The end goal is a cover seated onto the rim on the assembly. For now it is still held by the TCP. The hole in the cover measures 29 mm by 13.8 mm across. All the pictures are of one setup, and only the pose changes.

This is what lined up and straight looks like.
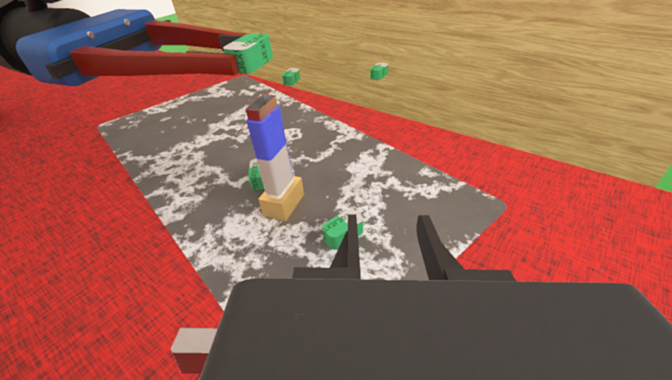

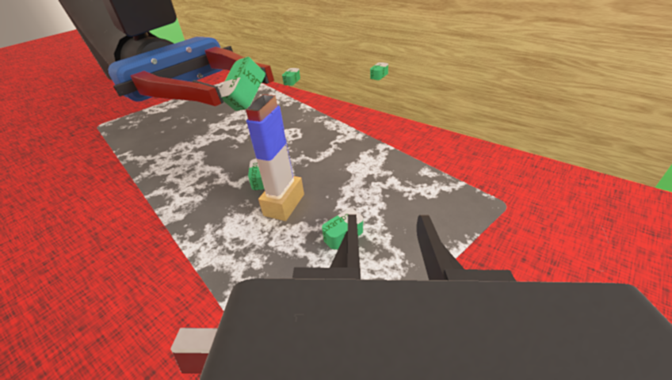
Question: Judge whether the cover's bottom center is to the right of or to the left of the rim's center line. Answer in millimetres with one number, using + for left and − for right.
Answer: 5.9
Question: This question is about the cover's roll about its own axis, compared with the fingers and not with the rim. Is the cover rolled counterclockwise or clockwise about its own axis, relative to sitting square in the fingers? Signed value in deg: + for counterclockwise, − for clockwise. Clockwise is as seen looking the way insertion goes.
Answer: 15.9
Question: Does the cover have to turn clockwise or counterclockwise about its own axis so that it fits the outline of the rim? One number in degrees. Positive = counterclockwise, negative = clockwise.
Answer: 6.7
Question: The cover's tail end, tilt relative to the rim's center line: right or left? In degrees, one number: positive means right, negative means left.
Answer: -32.3
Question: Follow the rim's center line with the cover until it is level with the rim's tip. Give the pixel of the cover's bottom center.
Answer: (253, 104)
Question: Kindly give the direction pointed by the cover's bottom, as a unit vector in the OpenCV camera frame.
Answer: [0.54, 0.44, 0.72]

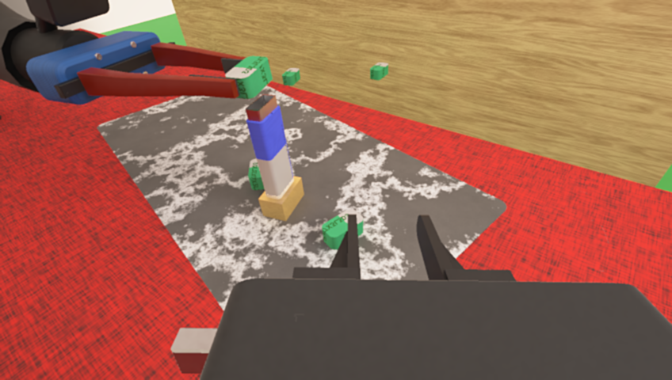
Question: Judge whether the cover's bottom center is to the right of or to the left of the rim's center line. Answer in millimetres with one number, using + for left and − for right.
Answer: 3.0
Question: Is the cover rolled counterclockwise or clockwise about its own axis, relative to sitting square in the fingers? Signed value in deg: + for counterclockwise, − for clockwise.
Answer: 0.0
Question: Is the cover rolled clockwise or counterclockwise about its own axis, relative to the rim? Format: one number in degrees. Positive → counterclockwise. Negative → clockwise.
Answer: 0.0
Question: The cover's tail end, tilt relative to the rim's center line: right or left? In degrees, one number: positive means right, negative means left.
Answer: -2.8
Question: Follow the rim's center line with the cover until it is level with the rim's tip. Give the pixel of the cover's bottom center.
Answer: (256, 101)
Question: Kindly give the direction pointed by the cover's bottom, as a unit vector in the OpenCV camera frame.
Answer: [0.10, 0.70, 0.70]

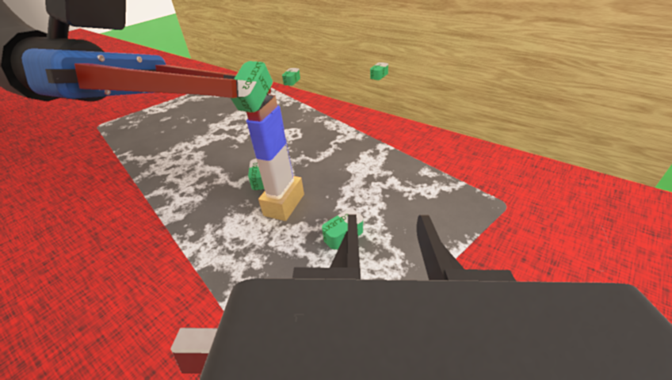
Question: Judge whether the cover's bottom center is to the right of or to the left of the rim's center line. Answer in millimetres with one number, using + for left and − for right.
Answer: 2.8
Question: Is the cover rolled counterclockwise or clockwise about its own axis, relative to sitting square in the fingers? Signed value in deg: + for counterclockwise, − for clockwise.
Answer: 0.1
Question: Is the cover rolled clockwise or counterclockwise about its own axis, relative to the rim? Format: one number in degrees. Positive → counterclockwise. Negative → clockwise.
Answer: 0.2
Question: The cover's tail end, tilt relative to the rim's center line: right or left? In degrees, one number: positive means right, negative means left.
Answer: -12.1
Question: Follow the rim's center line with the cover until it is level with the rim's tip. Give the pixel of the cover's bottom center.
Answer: (257, 102)
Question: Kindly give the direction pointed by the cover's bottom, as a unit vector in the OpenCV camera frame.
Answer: [0.19, 0.48, 0.86]

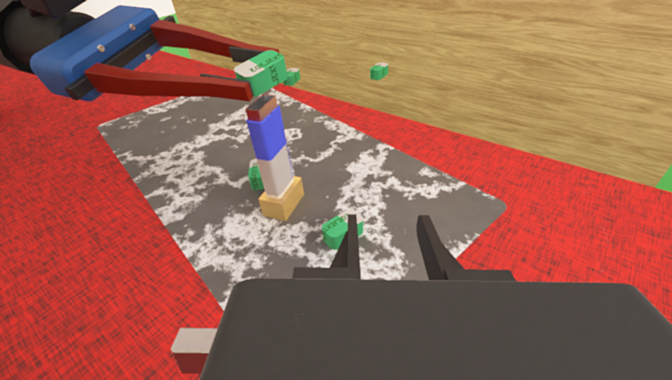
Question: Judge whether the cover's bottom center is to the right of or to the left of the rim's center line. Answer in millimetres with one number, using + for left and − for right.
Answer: -5.6
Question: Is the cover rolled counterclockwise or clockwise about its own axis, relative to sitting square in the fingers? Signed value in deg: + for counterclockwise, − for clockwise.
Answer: -24.0
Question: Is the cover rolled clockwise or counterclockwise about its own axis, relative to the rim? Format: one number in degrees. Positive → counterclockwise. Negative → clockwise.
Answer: -24.0
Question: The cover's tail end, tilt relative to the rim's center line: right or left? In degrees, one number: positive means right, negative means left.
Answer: -2.5
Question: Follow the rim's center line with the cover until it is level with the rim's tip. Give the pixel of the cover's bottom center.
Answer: (268, 102)
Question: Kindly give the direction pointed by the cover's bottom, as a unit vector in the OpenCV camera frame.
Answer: [0.06, 0.63, 0.78]

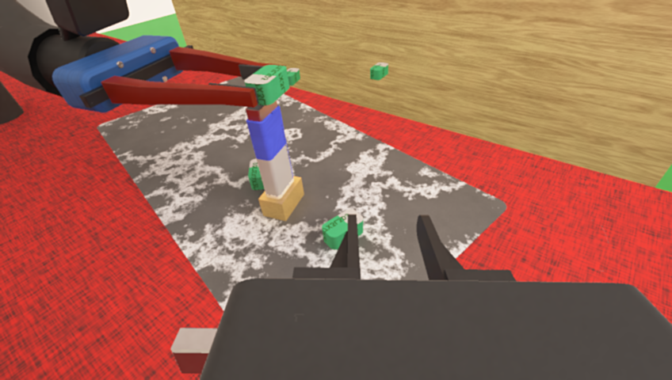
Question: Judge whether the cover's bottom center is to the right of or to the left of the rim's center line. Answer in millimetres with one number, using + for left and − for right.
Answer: -8.0
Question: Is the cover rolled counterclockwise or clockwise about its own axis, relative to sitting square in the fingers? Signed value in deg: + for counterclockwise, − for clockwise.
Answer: 2.1
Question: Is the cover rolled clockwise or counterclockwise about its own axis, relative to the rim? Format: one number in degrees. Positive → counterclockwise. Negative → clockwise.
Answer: 0.2
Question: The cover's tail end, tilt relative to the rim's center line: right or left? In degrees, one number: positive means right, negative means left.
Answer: 0.0
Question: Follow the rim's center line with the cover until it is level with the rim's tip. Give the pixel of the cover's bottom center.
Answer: (271, 102)
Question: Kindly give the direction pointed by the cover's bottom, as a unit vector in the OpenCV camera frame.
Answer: [0.07, 0.76, 0.65]

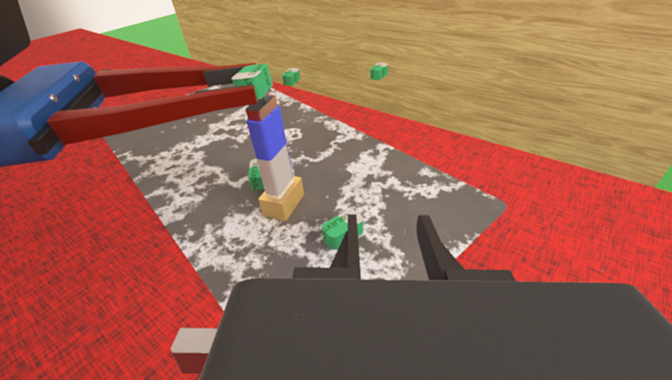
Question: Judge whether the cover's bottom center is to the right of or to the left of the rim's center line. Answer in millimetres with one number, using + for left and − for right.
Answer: 1.6
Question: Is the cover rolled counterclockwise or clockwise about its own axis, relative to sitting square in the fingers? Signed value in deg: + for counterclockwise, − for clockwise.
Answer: -15.1
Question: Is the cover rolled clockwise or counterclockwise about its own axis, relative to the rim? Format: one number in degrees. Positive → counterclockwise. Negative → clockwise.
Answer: 14.6
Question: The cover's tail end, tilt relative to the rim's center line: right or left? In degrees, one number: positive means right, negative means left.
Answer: -2.5
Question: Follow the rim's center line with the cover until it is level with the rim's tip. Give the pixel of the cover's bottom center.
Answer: (258, 101)
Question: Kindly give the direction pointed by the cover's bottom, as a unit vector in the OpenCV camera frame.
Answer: [0.14, 0.80, 0.58]

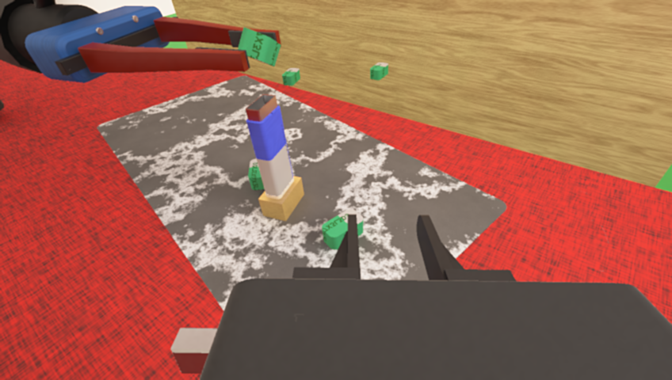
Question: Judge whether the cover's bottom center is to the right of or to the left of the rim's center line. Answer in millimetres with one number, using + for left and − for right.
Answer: -3.8
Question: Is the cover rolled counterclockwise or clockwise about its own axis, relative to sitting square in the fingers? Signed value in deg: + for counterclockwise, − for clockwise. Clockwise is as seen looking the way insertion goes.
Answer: 7.4
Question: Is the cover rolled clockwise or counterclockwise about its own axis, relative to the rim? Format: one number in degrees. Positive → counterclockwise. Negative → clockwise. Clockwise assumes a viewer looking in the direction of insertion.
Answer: 11.9
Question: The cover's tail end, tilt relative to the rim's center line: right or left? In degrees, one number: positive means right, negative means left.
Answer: 29.4
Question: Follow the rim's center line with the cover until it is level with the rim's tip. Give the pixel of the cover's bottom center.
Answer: (266, 103)
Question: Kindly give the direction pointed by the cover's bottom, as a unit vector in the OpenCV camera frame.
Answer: [-0.35, 0.90, 0.27]
